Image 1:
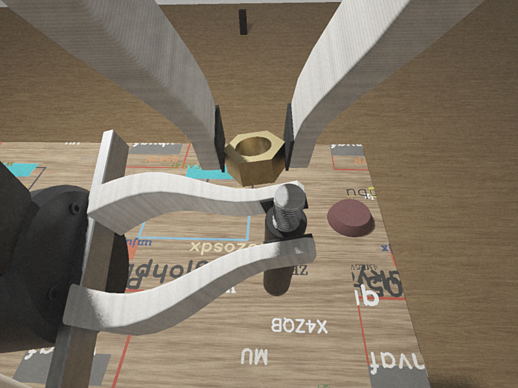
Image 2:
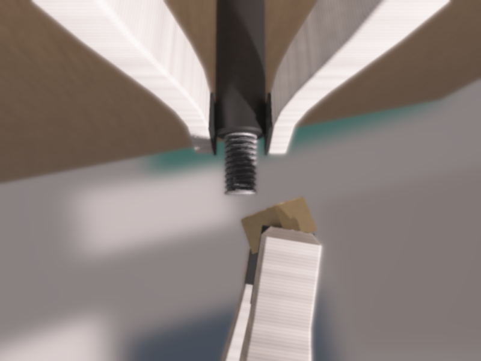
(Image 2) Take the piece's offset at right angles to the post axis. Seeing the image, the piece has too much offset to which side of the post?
The right

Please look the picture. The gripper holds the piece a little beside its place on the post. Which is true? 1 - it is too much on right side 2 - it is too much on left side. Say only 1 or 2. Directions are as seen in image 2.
1

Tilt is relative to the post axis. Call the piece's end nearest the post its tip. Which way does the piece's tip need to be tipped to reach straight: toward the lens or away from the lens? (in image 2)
Toward the lens, by 5°.

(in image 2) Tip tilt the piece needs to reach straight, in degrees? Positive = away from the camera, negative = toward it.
-5°

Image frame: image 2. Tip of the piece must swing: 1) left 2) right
2

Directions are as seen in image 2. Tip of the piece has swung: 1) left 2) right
1

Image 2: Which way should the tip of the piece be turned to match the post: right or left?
Right

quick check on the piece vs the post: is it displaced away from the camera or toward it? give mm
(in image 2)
toward the camera, 9.2 mm

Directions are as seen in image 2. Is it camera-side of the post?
Yes.
